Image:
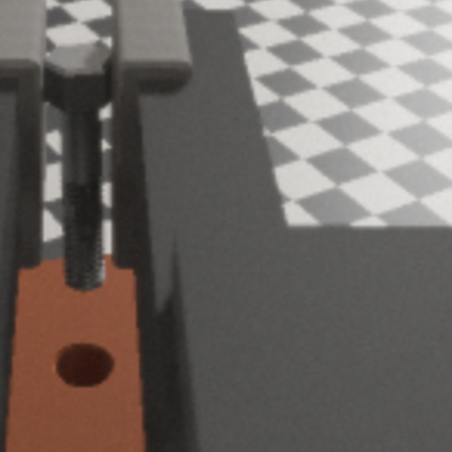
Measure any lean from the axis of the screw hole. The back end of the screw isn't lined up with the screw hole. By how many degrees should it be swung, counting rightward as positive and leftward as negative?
+1.9°
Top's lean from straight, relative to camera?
4.3° away from the camera.
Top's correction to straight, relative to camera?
4.3° toward the camera.
